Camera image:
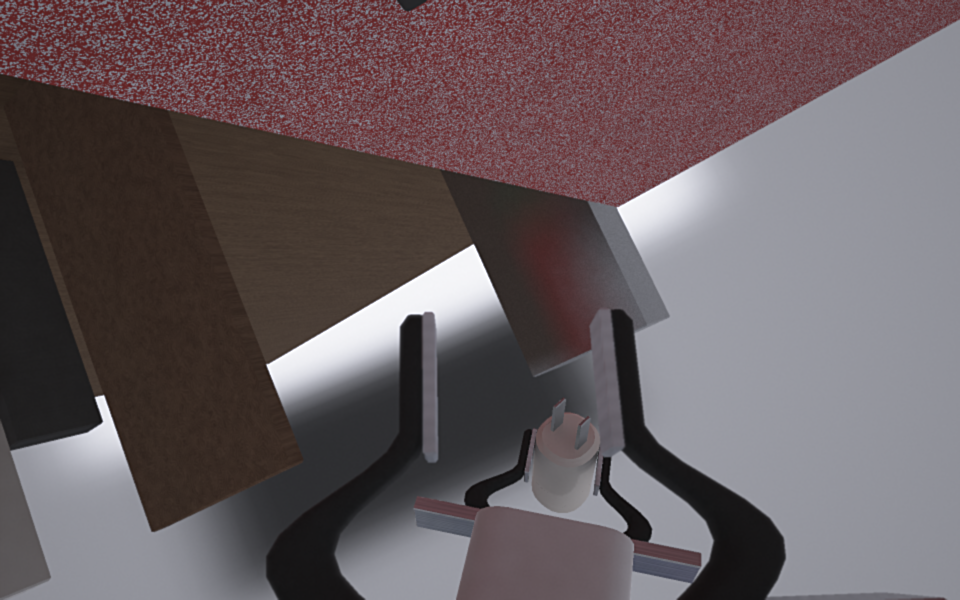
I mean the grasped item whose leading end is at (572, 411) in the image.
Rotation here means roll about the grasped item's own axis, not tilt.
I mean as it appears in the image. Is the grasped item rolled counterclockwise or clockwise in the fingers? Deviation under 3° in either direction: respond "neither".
Clockwise
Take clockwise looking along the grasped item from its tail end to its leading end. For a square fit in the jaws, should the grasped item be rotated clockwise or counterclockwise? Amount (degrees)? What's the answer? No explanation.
32° clockwise
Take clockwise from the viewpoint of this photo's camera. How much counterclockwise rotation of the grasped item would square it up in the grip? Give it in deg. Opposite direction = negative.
32
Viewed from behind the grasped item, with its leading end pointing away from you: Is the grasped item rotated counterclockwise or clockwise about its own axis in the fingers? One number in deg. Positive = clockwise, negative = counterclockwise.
-32
